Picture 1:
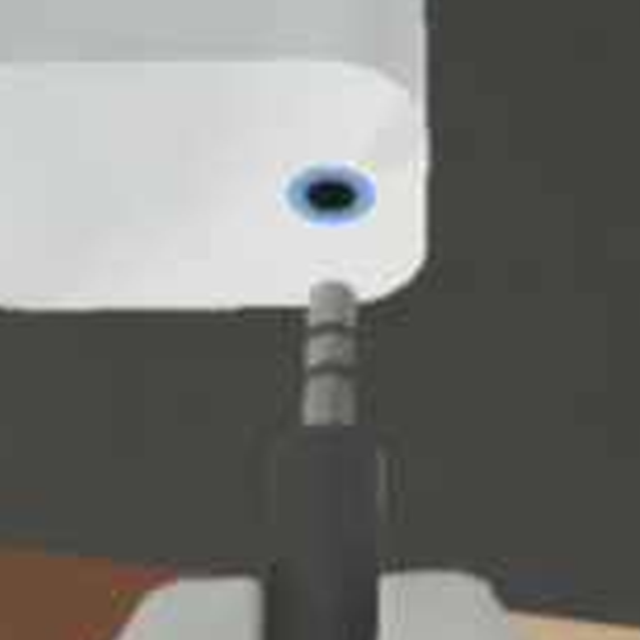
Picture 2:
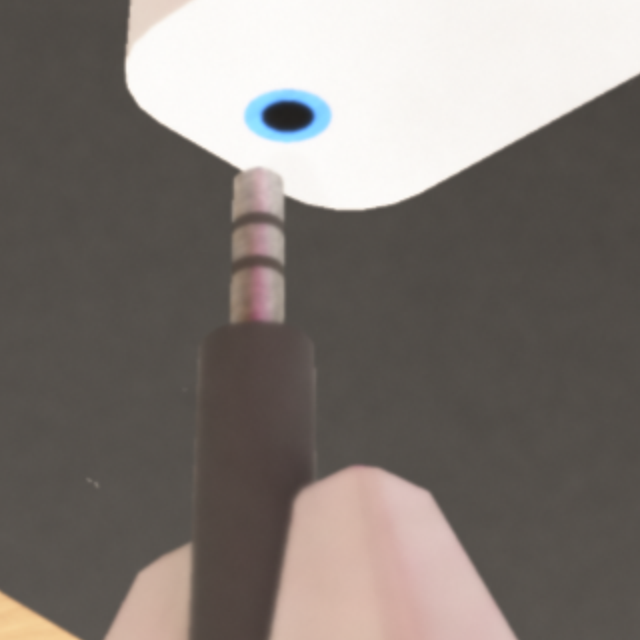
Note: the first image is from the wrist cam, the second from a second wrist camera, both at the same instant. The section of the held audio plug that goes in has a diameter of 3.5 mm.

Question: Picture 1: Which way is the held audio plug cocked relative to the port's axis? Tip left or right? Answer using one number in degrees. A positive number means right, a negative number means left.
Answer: 0

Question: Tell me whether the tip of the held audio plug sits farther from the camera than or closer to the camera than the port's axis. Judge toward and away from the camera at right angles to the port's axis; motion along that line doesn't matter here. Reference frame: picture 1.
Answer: Farther

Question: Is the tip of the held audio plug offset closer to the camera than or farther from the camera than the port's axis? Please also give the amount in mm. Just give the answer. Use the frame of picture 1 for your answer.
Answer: Farther, 2.7 mm

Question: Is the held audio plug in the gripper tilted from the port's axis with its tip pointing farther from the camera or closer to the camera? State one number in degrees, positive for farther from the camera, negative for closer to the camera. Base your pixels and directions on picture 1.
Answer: 0
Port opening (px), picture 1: (331, 195)
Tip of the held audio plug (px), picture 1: (332, 289)
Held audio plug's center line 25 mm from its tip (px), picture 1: (323, 602)
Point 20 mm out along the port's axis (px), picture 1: (324, 420)
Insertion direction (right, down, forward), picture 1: [-0.03, -0.73, 0.69]
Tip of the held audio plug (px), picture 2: (258, 176)
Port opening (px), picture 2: (287, 116)
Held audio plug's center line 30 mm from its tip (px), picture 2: (253, 586)
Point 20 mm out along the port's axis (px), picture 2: (288, 353)
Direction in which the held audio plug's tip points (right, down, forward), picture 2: [-0.06, -0.76, 0.64]
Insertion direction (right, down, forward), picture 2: [-0.06, -0.76, 0.64]
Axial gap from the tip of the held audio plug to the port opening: 6.8 mm
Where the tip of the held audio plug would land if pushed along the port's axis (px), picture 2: (259, 100)
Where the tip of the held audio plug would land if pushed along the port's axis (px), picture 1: (334, 218)
